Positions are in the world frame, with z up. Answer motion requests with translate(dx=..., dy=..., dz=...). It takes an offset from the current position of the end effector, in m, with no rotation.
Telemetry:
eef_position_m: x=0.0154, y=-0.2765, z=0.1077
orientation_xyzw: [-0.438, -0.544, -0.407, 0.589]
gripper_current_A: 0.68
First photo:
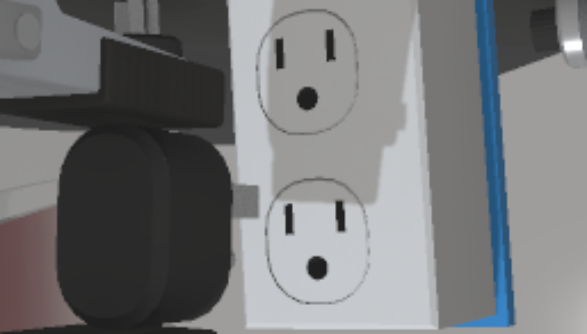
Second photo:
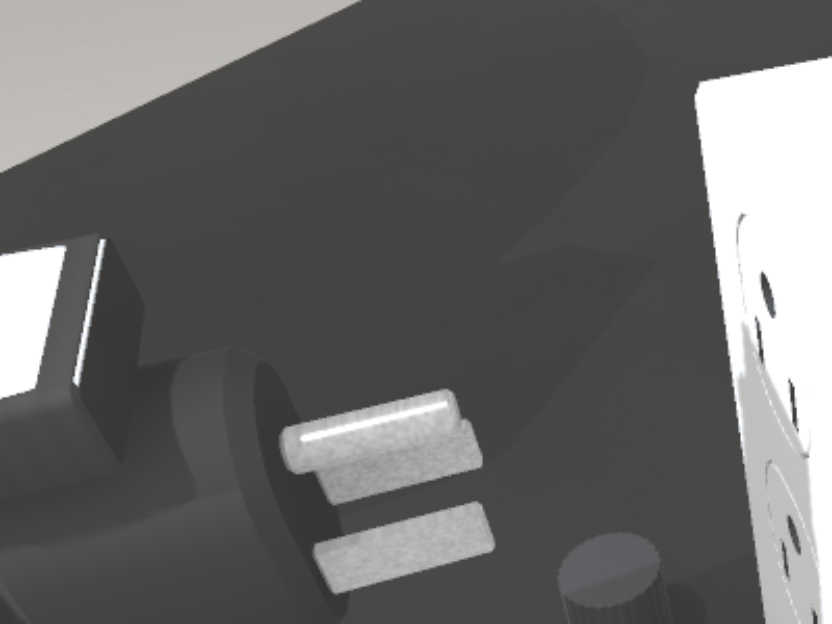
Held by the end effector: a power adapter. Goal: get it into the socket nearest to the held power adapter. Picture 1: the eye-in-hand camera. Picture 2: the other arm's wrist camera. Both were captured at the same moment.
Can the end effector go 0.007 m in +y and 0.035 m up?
translate(dx=0.0000, dy=0.0070, dz=0.0350)
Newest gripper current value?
0.68 A
